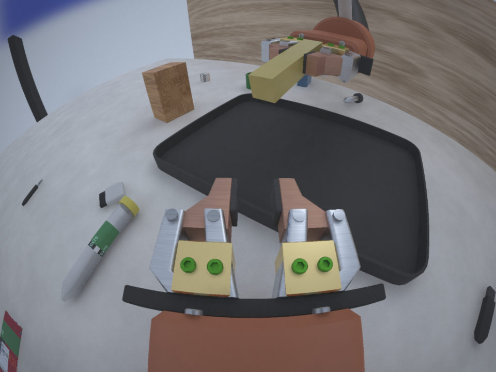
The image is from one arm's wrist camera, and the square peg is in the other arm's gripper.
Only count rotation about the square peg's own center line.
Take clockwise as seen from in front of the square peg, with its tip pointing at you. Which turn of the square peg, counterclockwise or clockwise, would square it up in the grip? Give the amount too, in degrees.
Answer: Clockwise, 1 degree
